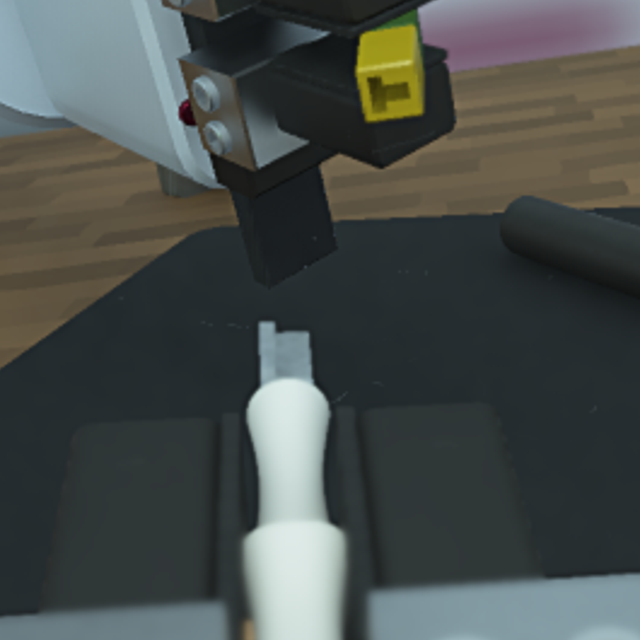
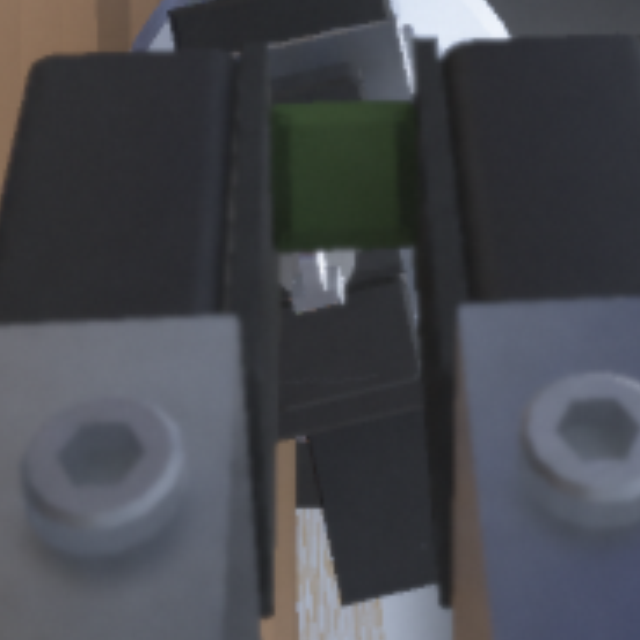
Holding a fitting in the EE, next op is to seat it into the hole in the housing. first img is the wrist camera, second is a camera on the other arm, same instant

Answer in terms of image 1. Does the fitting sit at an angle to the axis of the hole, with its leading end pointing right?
No
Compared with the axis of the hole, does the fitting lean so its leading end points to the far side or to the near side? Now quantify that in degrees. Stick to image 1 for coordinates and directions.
Far side, 2°
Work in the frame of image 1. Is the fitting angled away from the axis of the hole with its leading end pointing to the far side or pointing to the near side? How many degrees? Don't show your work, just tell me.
Far side, 2°
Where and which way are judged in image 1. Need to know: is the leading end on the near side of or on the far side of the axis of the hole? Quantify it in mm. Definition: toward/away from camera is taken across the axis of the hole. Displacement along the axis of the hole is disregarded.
Far side, 6.0 mm
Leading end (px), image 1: [284, 340]
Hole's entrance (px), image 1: [389, 93]
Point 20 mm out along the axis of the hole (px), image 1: [385, 160]
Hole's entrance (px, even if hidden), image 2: [344, 176]
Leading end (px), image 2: [313, 283]
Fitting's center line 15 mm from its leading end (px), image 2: [314, 256]
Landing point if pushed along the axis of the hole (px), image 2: [299, 329]
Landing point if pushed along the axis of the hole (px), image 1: [322, 125]
